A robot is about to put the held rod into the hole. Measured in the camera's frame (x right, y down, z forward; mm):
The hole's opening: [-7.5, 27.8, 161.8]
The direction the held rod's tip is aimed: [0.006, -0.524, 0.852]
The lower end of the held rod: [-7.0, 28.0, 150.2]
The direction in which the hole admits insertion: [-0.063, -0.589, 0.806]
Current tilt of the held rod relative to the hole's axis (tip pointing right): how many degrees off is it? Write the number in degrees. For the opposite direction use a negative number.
4

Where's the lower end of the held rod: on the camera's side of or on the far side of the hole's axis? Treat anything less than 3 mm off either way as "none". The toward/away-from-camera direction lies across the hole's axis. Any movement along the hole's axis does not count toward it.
Camera's side

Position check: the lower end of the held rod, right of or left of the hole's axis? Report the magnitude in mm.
Left, 0.1 mm

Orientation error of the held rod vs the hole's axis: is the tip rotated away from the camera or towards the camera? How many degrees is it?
Away, 5 degrees
